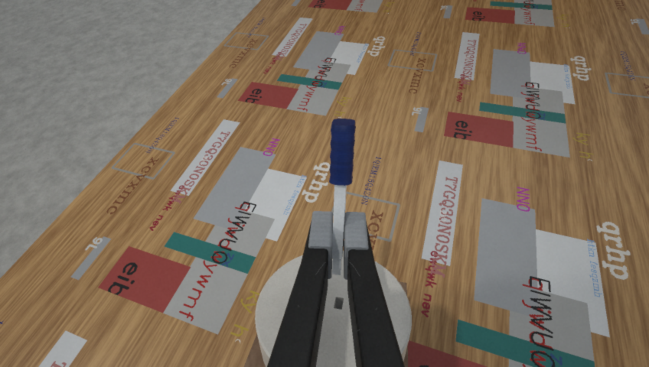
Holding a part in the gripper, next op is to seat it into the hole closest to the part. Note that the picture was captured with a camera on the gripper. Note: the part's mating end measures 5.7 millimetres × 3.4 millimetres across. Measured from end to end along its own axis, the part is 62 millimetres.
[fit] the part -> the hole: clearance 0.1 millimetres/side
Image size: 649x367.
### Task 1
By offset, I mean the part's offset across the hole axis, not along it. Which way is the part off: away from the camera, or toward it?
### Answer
away
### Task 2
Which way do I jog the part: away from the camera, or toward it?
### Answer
toward
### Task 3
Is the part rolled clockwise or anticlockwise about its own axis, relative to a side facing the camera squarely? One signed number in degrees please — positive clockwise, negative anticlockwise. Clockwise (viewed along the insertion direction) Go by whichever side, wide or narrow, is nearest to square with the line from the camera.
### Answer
3.4
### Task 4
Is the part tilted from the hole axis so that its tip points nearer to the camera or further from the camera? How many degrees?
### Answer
Nearer, 9.9°
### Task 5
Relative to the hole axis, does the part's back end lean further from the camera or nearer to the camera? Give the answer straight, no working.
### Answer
Further
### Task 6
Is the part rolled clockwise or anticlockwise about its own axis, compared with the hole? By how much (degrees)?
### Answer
Anticlockwise, 4.2°
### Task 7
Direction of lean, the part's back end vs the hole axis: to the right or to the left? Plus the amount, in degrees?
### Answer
Right, 1.3°
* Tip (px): [336, 270]
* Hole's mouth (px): [338, 303]
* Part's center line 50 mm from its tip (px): [342, 155]
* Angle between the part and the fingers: 99.9°
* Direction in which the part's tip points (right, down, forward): [-0.02, 0.91, 0.42]
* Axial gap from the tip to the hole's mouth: 18.9 mm
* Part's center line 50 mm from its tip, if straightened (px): [338, 166]
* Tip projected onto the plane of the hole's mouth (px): [336, 299]
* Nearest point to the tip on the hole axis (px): [339, 274]
